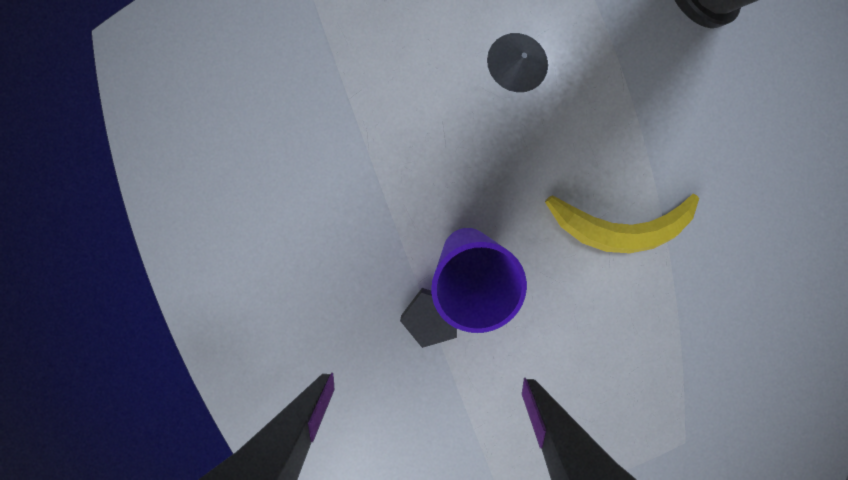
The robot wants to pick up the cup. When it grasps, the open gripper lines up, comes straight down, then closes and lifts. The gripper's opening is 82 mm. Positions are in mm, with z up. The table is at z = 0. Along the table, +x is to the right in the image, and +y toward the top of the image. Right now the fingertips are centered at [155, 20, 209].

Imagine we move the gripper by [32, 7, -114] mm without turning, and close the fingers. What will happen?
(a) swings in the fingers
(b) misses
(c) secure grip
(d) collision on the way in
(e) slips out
c
